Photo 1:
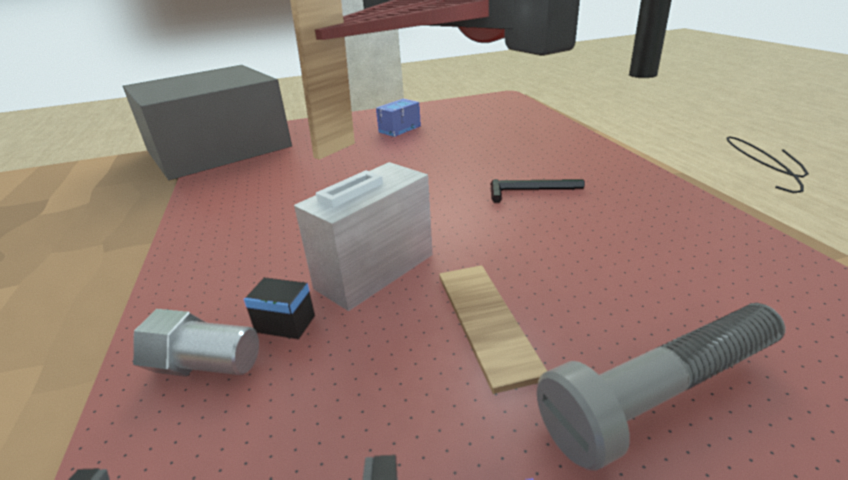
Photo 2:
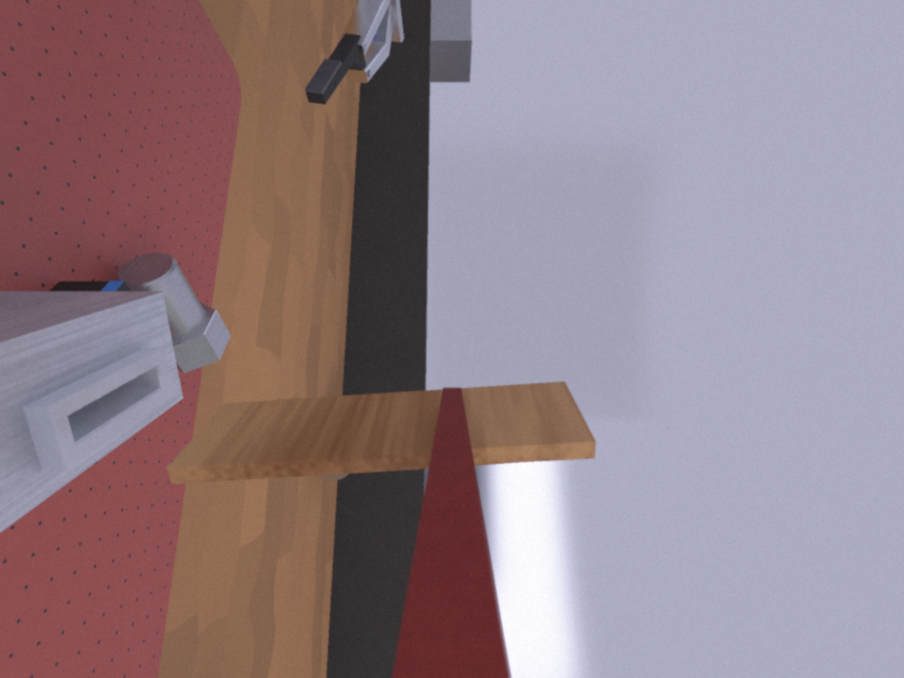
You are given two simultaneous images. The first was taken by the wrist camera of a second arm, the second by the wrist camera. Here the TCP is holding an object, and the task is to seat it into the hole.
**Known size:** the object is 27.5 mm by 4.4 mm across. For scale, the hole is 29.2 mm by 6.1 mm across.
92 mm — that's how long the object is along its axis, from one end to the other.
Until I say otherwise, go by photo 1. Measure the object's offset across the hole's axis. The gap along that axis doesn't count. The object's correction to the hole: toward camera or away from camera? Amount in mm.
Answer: Toward camera, 8.8 mm.
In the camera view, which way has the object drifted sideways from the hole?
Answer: To the left
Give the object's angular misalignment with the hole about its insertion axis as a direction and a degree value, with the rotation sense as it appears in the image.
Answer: anticlockwise 5 deg
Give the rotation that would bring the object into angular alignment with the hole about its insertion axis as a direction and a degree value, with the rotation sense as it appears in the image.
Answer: clockwise 5 deg
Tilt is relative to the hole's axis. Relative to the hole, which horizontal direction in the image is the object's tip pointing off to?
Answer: Left
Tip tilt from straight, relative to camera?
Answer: 3° away from the camera.
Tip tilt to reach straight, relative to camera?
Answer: 3° toward the camera.
